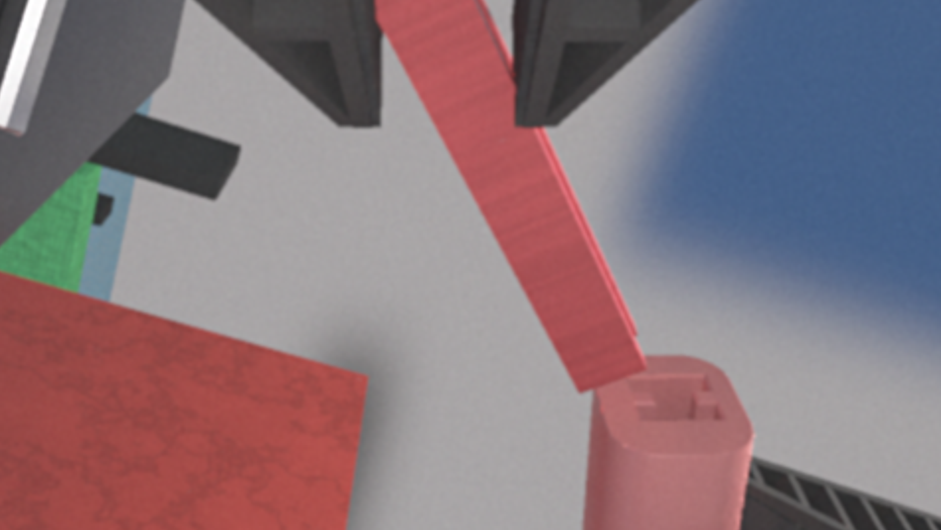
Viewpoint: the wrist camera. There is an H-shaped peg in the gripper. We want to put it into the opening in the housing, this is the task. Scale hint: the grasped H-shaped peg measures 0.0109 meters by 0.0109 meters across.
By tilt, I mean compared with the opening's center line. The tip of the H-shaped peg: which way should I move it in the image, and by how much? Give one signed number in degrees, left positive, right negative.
22°

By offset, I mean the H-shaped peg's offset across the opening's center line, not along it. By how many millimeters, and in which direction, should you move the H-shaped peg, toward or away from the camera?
3.3 mm away from the camera

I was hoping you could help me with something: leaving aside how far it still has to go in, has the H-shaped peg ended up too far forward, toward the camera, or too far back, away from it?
forward

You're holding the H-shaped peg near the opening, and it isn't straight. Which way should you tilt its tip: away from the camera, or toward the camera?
toward

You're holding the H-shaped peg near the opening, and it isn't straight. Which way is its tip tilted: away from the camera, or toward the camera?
away

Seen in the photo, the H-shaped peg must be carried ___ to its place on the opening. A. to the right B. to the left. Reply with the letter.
A

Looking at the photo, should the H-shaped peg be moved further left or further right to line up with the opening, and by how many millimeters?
Further right, 10.7 mm

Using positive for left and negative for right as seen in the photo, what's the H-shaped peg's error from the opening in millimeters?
+10.7 mm
